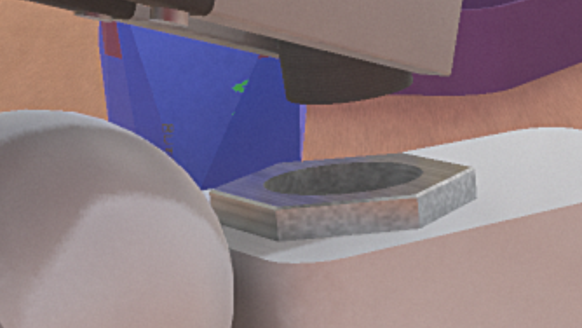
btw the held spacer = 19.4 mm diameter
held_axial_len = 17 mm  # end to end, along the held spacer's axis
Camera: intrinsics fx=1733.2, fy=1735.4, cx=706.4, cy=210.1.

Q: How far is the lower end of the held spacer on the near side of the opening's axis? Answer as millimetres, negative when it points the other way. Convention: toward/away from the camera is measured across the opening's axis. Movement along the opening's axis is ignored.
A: 1.1
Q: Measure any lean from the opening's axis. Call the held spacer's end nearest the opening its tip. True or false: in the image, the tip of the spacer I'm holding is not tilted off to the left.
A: True
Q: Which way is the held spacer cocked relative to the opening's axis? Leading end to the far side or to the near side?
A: far side
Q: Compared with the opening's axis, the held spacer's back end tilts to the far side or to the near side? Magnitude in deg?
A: near side, 3°
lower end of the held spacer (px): (350, 89)
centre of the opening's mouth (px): (343, 177)
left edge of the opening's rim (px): (263, 184)
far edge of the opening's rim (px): (342, 163)
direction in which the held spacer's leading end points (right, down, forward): [0.09, 0.95, 0.29]
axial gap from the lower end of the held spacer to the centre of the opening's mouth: 14.0 mm
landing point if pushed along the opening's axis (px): (358, 178)
